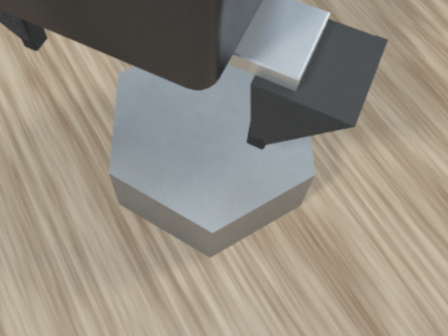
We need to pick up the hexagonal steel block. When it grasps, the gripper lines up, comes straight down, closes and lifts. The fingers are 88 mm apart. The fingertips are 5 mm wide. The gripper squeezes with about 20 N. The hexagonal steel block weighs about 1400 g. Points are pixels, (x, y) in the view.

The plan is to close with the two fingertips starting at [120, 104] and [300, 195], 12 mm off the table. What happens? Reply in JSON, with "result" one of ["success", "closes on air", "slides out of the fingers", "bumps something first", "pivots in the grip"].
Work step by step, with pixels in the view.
Way in: a finger hits the hexagonal steel block at [314, 169].
Answer: {"result": "bumps something first"}
